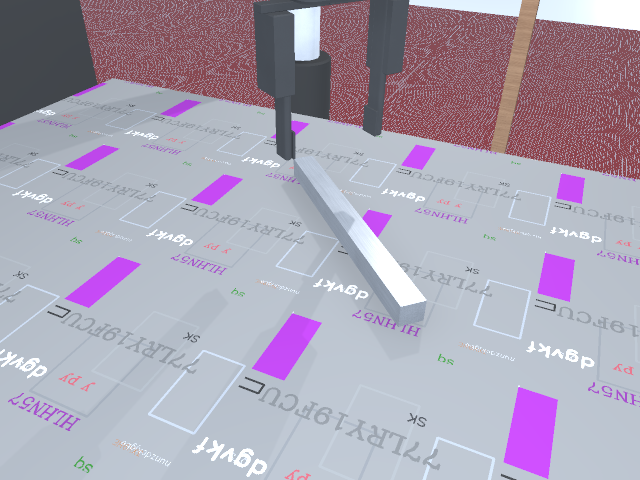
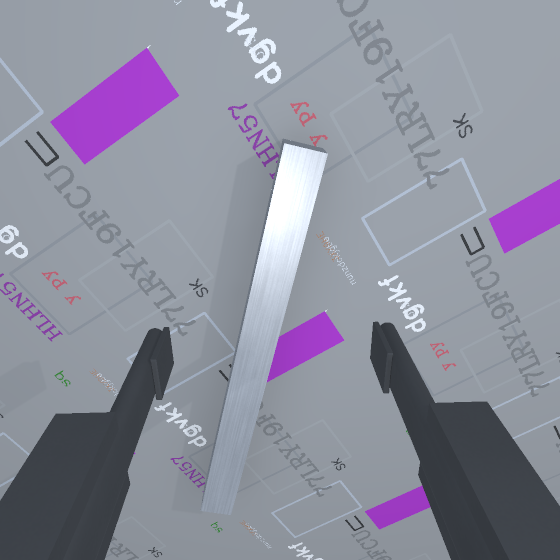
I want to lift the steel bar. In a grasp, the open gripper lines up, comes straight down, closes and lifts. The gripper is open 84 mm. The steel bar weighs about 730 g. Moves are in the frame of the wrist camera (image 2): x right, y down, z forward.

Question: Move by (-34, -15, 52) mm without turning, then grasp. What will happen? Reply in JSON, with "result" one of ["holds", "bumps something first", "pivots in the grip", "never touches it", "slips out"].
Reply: {"result": "bumps something first"}

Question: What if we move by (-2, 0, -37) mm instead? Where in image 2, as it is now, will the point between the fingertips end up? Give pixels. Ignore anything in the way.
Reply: (263, 358)

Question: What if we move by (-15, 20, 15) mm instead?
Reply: (240, 381)

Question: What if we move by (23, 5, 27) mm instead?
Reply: (320, 344)

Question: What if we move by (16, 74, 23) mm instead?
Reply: (305, 491)

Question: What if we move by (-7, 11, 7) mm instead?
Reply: (256, 365)

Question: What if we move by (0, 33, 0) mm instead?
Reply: (272, 421)

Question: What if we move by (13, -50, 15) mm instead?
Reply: (300, 227)

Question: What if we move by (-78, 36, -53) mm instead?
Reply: (10, 485)
